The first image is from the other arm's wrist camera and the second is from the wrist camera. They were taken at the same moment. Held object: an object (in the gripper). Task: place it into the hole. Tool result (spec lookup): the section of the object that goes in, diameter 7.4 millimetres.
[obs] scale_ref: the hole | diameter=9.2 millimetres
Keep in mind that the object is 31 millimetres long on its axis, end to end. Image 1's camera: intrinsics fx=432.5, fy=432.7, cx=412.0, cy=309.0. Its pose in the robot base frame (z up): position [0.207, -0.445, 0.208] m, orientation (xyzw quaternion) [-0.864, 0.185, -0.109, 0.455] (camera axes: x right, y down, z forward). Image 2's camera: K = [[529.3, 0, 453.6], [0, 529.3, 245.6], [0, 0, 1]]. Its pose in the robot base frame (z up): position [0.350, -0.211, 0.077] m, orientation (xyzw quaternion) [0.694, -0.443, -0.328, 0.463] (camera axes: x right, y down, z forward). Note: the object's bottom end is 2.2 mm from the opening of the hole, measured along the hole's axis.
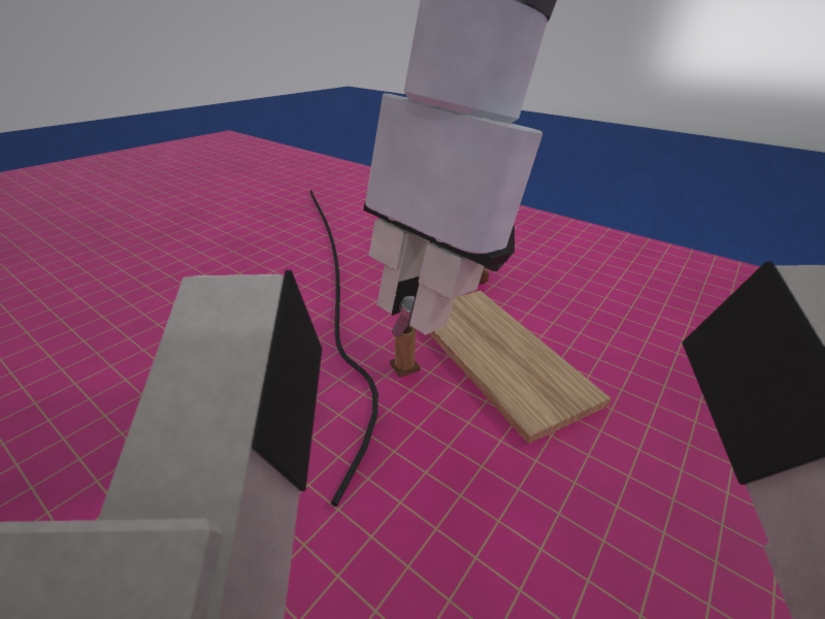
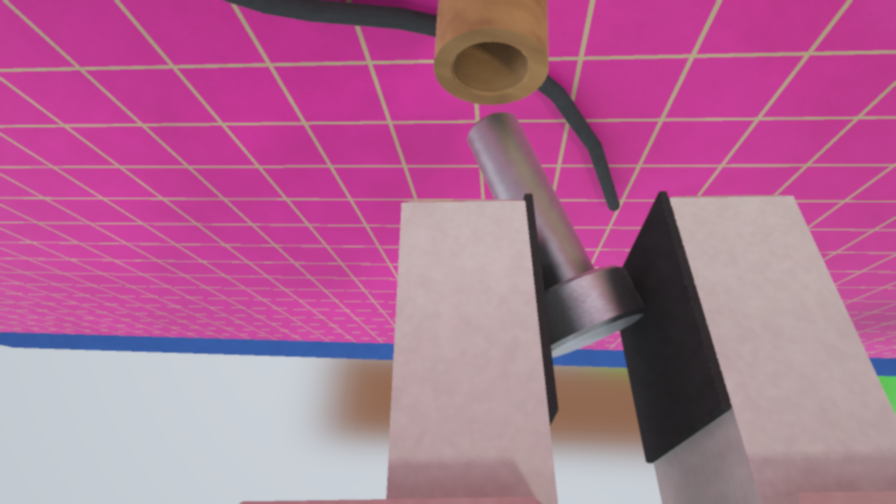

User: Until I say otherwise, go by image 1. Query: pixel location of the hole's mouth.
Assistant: (405, 329)
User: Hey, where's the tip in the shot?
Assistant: (396, 333)
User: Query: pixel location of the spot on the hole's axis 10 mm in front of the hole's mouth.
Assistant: (405, 317)
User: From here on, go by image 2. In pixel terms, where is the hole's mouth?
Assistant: (490, 70)
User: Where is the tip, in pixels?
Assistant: (490, 126)
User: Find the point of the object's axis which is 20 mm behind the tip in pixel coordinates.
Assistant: (553, 254)
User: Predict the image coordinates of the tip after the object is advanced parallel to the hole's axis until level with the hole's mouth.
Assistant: (490, 112)
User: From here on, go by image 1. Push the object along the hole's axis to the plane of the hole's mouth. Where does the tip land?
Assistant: (396, 335)
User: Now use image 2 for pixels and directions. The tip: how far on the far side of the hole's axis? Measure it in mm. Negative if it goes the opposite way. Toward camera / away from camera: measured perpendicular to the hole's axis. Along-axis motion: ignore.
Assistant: 9
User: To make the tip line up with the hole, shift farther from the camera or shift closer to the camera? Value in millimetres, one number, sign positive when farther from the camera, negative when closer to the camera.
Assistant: -9
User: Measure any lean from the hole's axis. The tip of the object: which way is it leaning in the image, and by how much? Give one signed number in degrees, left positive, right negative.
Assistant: 24°
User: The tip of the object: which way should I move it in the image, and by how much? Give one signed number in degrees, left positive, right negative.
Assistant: -24°
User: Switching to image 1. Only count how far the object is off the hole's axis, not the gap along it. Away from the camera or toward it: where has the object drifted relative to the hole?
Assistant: Toward it
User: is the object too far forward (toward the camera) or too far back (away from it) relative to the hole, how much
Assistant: too far forward, 7 mm
